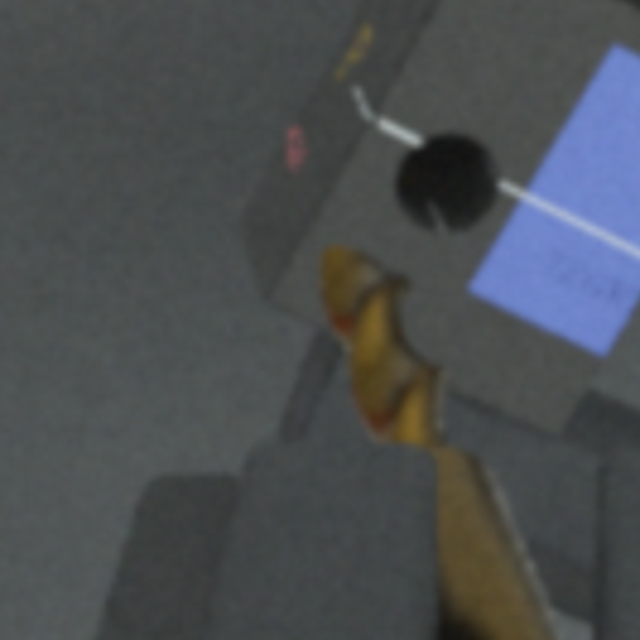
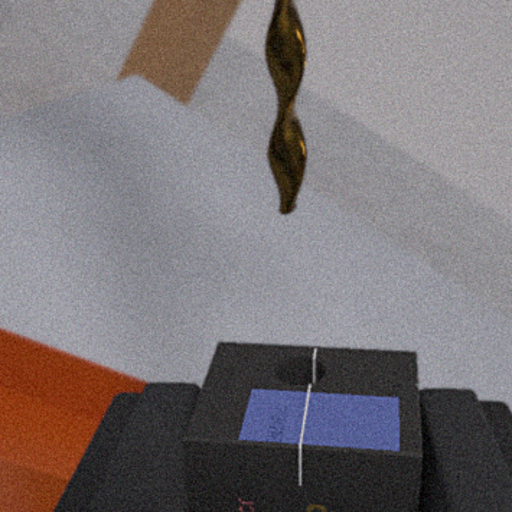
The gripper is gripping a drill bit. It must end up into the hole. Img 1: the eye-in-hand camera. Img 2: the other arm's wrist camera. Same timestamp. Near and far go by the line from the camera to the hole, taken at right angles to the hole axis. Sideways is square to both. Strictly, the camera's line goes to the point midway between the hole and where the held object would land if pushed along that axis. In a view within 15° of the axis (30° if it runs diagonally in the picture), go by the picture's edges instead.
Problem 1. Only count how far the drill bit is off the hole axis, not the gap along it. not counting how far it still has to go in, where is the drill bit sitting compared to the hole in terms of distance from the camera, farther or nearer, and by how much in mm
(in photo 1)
nearer, 6.2 mm

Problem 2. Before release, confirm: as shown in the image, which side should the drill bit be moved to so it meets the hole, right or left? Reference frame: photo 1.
Right

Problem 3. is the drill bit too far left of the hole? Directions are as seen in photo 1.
yes
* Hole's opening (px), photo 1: (447, 183)
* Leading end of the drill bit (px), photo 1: (359, 272)
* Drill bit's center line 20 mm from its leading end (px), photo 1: (403, 391)
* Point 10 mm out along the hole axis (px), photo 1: (469, 228)
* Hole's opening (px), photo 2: (300, 370)
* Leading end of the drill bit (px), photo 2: (287, 207)
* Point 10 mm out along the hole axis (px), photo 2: (299, 316)
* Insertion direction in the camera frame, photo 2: [0.03, 0.88, 0.47]
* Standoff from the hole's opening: 24.0 mm
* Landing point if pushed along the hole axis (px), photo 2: (289, 337)
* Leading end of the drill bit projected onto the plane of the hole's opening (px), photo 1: (316, 159)
